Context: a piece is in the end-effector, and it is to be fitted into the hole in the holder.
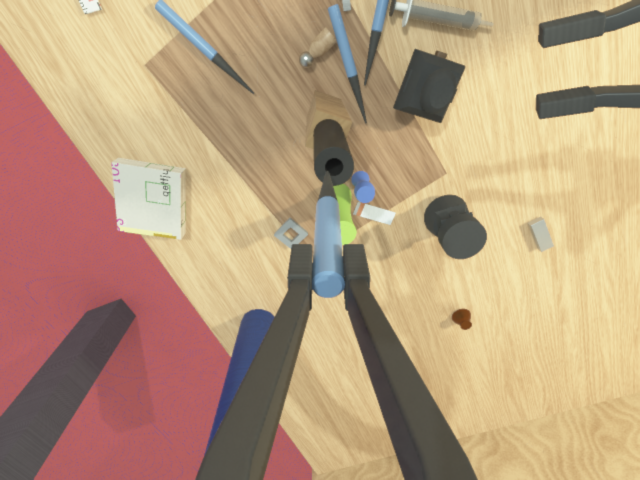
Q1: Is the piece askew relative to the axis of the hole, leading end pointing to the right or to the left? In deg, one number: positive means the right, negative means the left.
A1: 2
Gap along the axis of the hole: 0.0002 m
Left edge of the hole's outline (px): (324, 168)
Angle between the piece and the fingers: 1°
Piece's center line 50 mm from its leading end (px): (327, 204)
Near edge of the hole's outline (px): (332, 158)
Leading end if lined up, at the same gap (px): (334, 167)

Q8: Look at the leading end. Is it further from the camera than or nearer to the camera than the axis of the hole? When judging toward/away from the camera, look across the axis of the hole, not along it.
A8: Further
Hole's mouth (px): (334, 167)

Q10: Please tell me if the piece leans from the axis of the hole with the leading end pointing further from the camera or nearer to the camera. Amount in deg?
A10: 0°
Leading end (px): (327, 172)
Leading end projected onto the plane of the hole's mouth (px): (327, 172)
